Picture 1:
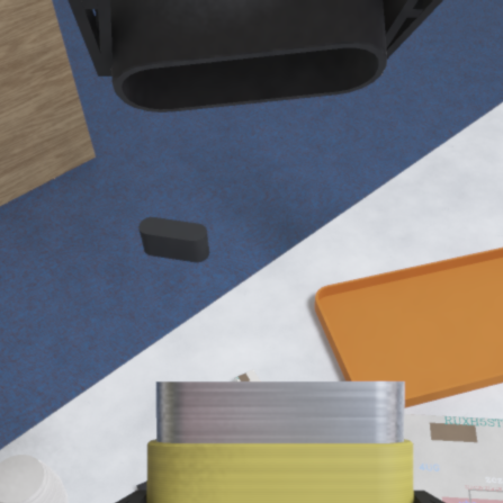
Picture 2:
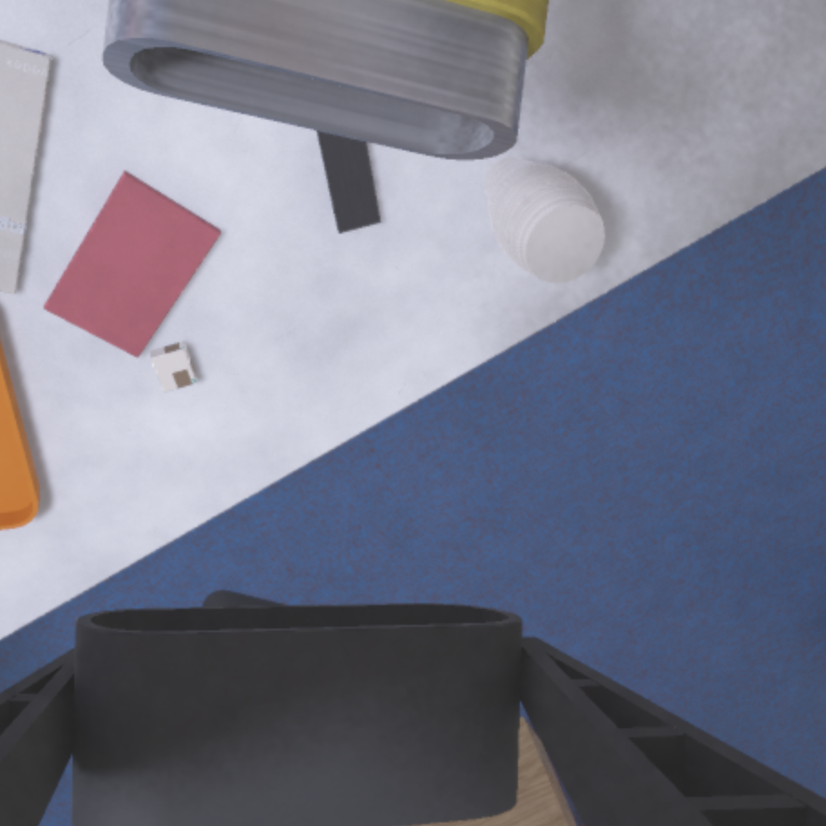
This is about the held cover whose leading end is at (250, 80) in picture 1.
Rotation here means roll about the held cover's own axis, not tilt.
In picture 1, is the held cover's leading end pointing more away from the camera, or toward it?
Toward
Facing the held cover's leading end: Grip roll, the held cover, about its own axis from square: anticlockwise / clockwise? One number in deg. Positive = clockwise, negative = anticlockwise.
-17
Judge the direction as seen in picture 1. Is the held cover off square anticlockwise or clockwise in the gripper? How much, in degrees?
Anticlockwise, 17°
